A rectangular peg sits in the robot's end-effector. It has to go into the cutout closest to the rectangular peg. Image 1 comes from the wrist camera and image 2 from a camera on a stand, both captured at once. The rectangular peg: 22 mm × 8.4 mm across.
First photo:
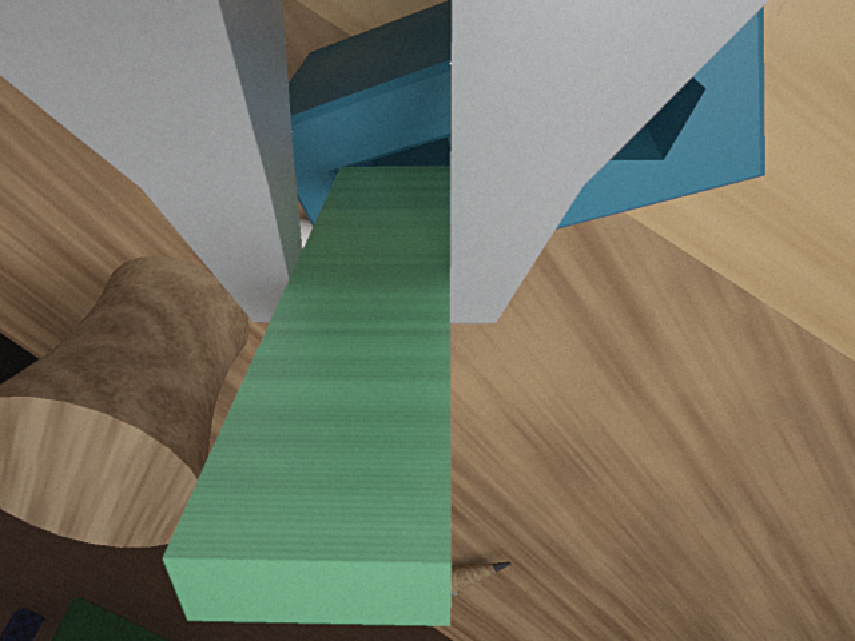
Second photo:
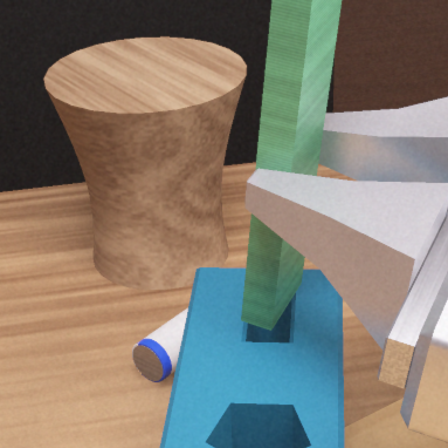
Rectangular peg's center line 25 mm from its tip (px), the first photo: (384, 240)
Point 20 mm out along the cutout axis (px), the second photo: (269, 246)
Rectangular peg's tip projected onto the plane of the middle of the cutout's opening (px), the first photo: (397, 178)

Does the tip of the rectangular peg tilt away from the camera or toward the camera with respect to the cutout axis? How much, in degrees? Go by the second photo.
5° away

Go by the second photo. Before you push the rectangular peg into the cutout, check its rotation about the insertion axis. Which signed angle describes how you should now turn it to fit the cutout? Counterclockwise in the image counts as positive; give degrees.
+18°
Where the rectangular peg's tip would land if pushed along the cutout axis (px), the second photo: (271, 312)
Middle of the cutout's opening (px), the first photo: (398, 181)

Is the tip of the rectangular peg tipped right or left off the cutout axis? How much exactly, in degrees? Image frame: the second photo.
6° left
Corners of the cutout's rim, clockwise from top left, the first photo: (333, 174), (446, 138), (463, 187), (355, 219)
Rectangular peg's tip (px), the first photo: (395, 186)
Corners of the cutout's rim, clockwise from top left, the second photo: (251, 286), (292, 287), (289, 340), (245, 339)
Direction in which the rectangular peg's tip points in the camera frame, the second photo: [-0.07, 0.76, 0.65]
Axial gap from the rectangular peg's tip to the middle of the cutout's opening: 3.4 mm
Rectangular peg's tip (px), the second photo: (271, 301)
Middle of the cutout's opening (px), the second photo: (269, 312)
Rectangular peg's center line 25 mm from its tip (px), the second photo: (281, 221)
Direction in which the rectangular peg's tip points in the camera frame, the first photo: [0.03, -0.55, 0.84]

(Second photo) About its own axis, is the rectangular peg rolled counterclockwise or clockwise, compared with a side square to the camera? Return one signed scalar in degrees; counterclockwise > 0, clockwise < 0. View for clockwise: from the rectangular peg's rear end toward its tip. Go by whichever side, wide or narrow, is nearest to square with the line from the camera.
-17
